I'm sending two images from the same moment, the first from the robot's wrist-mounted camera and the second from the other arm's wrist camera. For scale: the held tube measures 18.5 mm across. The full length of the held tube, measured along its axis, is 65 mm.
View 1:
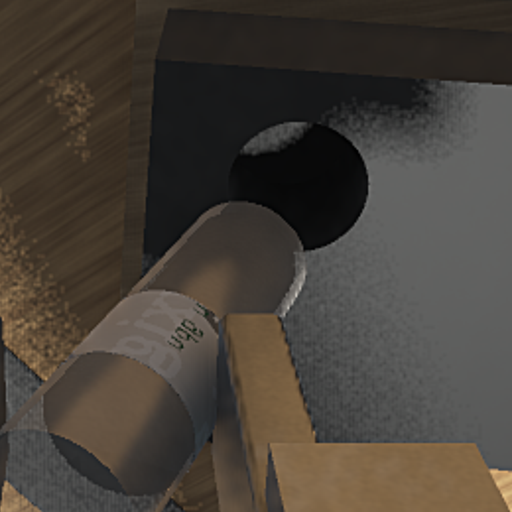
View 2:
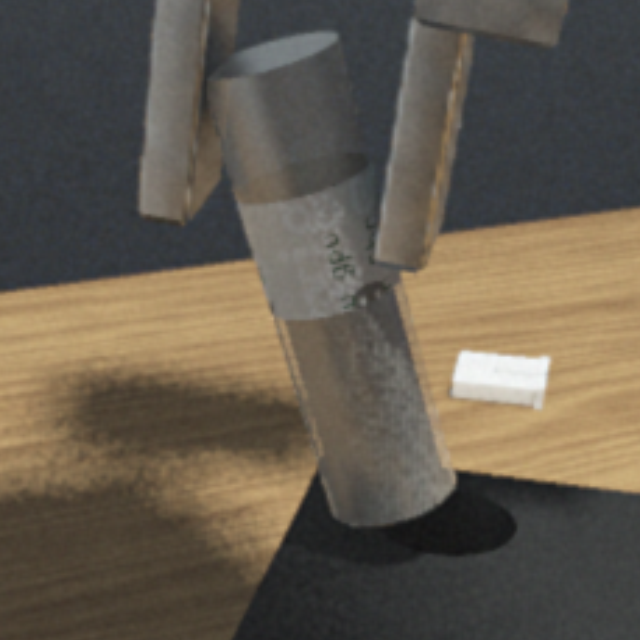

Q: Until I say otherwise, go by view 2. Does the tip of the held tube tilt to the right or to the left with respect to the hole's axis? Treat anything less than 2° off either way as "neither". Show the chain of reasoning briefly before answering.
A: Tip at (395,500)
50 mm back along its center line: (300,167)
If it were straight, that would be at (416,160)
The difference has a component of 116.8 px to the left
At about 7.61 px/mm, that's 116.8 / 7.61 = 15.3 mm
Its rear end leans asin(15.3 / 50) = 18° that way, so its tip points to the right
=> right
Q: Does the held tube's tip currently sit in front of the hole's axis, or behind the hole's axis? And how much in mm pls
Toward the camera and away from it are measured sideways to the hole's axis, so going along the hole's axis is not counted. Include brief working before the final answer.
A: View 2: tip at (395,500), hole at (447,522)
View 1: tip at (247,257), hole at (297,188)
Let g be the gap along the axis, d the offset away from view 2's camera, and s the offset to the right in view 2
s ≈ -7.9 mm
In view 2 it looks 2.5 mm out along the axis: 0.88 g + 0.47 d + 0.01 s = 2.5
In view 1 it looks 9.0 mm out along the axis: 0.37 g - 0.92 d + 0.11 s = 9.0
Solving: g = 7.1 mm, d = -7.9 mm
=> in front, 7.9 mm
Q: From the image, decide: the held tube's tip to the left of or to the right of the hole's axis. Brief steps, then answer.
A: Tip at (395,500), hole at (447,522)
Gap along the axis ≈ 7.1 mm
Pushed straight in, it lands at (392,543)
Its miss has a component of 52.8 px to the left
Scale that way ≈ 6.69 px/mm
Offset = 52.8 / 6.69 = 7.9 mm
=> left
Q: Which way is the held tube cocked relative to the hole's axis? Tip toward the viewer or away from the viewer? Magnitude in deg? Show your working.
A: If it were straight, the held tube would be seen about 63° from end-on
It's seen about 66° from end-on
Its rear end leans 66 - 63 = 3° away from the viewer, so its tip points toward the viewer
=> toward, 3°
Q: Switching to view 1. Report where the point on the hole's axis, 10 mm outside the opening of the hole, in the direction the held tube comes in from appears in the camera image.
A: (301,214)
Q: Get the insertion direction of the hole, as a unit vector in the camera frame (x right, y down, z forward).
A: [0.09, -0.44, 0.89]
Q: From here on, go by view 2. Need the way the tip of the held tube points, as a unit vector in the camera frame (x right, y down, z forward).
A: [0.26, 0.83, 0.49]
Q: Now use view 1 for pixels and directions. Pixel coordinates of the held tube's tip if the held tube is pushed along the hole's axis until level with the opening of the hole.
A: (246,238)
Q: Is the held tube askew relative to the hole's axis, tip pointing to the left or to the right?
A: right
